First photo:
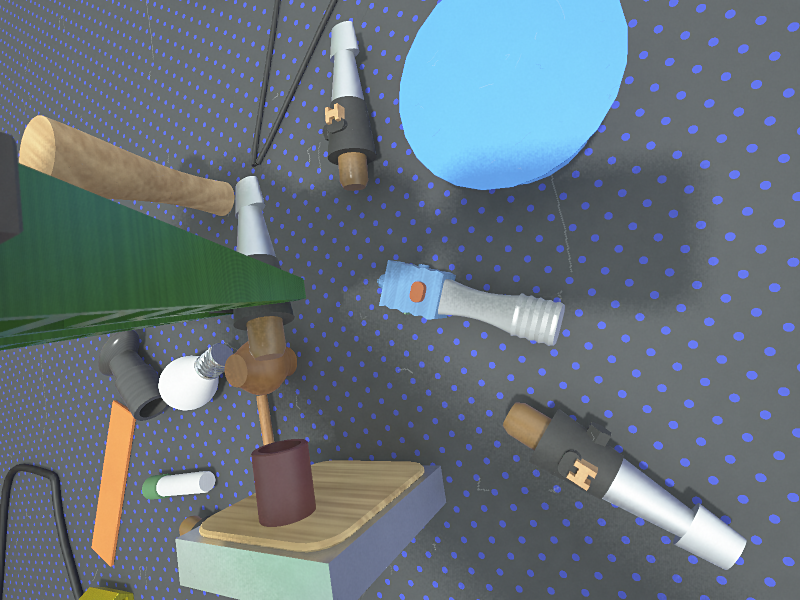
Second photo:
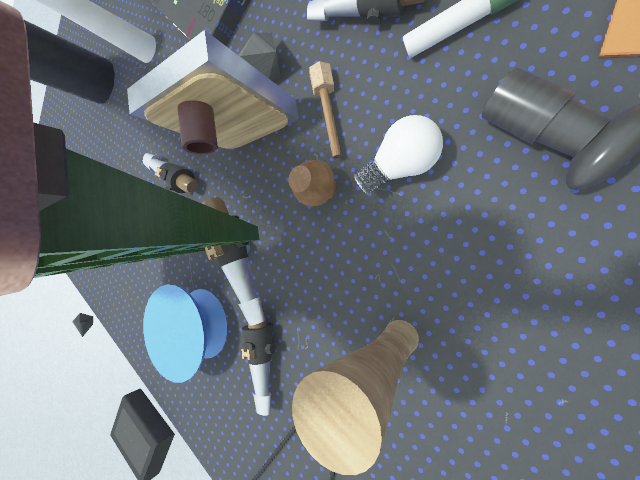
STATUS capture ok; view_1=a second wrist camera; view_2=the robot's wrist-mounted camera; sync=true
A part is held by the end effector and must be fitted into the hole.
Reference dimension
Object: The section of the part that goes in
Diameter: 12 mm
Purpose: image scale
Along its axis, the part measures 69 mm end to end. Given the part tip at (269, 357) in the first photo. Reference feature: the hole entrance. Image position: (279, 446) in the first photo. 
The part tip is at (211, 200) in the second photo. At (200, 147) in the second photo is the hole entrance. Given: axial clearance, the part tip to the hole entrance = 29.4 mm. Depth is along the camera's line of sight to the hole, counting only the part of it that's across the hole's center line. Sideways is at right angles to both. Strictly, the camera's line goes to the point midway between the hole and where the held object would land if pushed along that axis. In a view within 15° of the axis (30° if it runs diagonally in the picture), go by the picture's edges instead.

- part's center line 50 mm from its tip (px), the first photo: (252, 226)
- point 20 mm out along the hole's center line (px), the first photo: (272, 385)
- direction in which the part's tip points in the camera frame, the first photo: [0.22, 0.93, -0.29]
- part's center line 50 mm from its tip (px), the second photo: (244, 288)
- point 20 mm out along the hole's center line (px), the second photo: (204, 183)
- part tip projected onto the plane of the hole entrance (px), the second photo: (205, 147)
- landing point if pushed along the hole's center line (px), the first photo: (280, 444)

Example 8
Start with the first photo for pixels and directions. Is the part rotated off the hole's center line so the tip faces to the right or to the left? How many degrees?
right, 0.4°

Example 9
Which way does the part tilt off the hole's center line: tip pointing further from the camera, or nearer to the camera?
nearer

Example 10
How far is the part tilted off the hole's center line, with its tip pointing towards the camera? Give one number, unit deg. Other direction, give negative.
12.8

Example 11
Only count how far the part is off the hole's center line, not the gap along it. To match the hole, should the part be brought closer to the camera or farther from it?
Closer

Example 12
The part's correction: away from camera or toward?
Toward the camera.

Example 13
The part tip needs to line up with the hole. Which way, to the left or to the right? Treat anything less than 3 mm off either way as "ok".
ok
